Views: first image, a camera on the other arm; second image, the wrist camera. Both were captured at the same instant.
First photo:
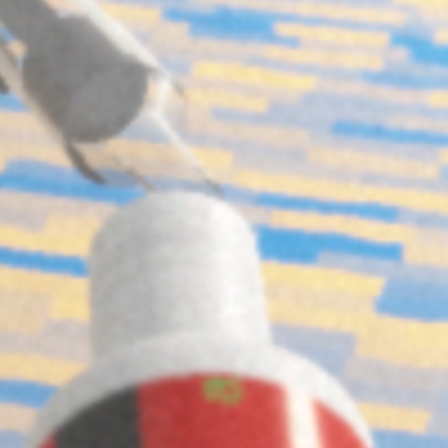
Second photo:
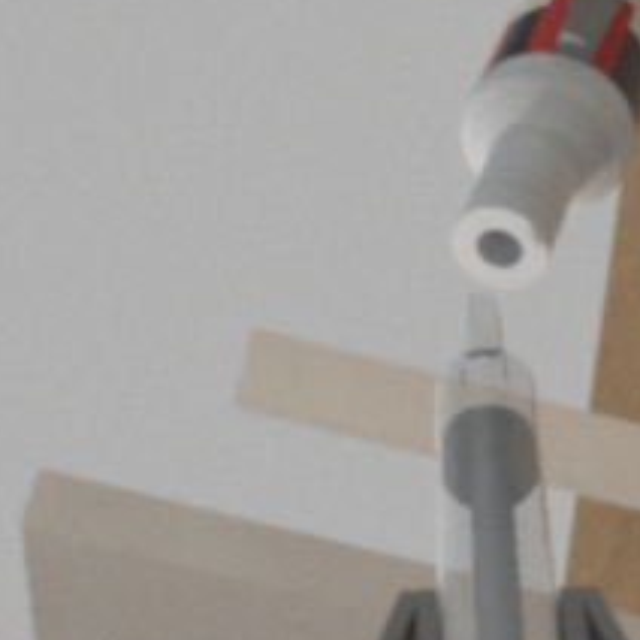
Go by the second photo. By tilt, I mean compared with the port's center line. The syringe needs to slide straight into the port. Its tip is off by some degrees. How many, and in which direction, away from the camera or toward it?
15 degrees, away from the camera.

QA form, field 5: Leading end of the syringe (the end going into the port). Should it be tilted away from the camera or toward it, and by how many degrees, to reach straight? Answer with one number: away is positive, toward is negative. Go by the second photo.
-15°

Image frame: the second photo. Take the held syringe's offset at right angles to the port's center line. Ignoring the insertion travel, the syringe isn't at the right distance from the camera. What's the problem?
It's too far from the camera.

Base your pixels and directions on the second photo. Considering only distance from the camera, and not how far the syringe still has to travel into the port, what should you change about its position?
Move it closer to the camera

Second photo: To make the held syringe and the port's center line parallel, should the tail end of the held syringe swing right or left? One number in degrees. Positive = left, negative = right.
+13

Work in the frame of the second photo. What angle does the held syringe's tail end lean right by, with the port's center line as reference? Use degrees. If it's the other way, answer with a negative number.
+13

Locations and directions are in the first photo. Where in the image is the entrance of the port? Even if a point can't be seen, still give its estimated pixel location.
[171, 260]

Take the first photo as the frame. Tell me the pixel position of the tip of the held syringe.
[198, 204]

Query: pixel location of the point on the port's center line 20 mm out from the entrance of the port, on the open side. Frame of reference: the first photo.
[155, 116]

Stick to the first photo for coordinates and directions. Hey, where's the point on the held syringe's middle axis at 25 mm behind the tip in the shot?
[106, 103]

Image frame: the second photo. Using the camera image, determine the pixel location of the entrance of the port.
[499, 248]

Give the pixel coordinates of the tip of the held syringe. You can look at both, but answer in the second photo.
[480, 306]

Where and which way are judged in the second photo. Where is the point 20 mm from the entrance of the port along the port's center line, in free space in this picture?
[456, 350]

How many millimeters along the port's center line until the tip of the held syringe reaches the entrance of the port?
8 mm

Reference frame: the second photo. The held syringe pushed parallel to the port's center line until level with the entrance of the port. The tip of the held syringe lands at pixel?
[497, 265]

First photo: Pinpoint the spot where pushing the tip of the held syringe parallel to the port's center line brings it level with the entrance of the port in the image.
[206, 267]

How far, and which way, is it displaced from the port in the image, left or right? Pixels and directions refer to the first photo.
3 mm right
